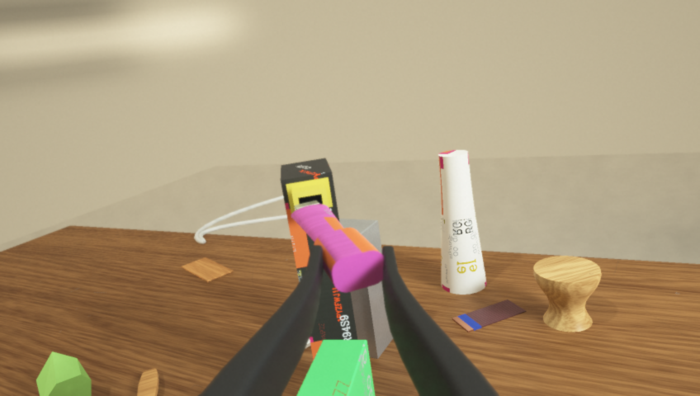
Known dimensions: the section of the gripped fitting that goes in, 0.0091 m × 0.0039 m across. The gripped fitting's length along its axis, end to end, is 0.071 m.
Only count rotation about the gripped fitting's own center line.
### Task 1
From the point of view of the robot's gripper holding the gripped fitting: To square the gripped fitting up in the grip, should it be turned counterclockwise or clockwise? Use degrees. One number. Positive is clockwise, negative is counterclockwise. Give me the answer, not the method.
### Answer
10

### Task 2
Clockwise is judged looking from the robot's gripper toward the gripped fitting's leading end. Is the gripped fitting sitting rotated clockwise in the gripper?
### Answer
No

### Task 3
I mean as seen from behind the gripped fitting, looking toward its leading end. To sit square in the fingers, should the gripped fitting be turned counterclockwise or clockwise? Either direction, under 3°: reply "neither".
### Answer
Clockwise
